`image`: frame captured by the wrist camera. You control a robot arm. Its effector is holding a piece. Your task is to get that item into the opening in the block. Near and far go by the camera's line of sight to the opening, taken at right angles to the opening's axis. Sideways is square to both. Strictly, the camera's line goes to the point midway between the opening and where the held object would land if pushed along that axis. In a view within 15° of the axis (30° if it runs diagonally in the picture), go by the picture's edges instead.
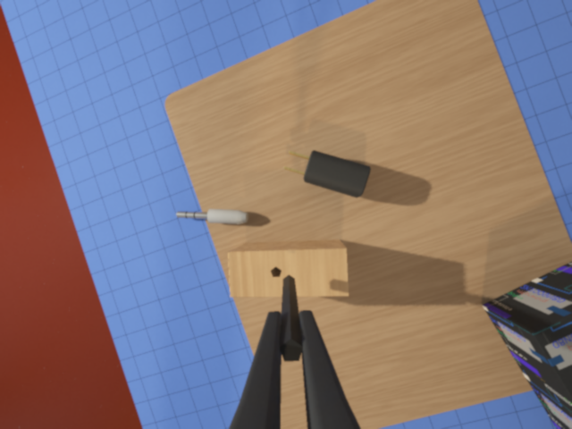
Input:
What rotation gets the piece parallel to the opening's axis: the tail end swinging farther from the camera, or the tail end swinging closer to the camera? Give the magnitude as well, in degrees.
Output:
farther, 3°

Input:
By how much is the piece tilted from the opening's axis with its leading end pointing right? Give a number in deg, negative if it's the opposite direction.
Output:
-5

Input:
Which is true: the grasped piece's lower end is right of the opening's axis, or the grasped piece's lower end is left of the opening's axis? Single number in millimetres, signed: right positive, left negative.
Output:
9.8

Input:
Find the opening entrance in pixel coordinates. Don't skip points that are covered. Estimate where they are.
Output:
[276, 272]

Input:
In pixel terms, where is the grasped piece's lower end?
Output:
[289, 280]

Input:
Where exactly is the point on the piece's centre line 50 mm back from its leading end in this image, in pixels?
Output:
[290, 314]

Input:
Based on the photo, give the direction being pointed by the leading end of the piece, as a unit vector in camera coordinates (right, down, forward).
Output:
[0.00, -0.01, 1.00]

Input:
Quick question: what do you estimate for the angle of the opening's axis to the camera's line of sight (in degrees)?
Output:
17°

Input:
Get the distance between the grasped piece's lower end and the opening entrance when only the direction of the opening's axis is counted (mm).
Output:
13.3 mm

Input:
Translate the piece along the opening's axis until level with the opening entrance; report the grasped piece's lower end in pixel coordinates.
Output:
[291, 274]

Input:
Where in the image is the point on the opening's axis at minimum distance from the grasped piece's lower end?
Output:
[272, 277]
